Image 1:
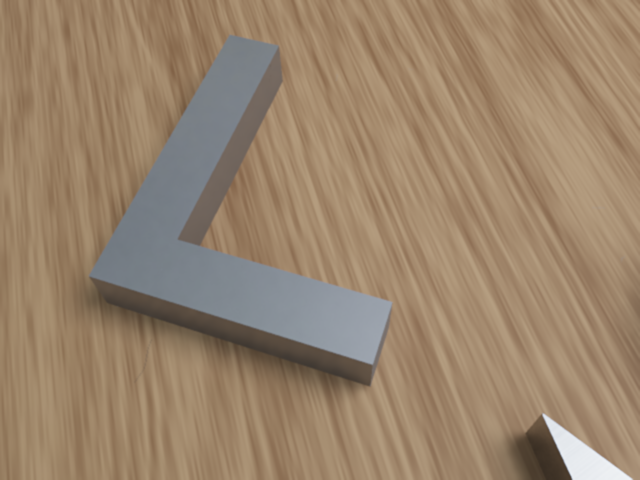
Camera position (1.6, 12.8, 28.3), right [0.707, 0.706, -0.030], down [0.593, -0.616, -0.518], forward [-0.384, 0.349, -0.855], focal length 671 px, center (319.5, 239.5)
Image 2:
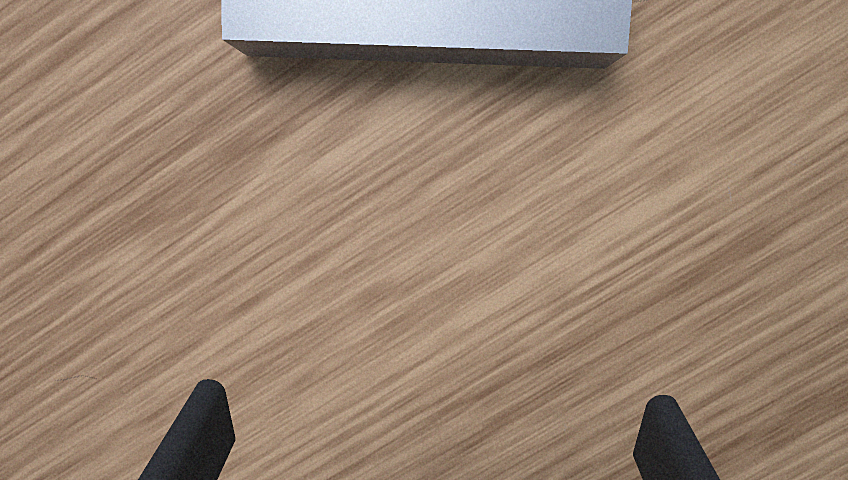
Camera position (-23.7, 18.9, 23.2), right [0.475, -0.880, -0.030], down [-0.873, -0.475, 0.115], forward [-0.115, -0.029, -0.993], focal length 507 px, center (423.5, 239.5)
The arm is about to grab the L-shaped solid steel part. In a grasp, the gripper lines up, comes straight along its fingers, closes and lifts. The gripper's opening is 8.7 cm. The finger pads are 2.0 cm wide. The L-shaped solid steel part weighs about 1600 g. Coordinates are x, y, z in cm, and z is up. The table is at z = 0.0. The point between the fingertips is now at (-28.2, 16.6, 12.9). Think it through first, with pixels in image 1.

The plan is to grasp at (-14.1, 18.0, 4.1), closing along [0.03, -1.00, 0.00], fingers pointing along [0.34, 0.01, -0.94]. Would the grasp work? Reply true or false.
Open fingertips: (80, 308) and (238, 178)
Their height above the table: 4.1 cm
Way in: clear.
Between the pads: nothing. They close 1.1 cm short of it.
Answer: false
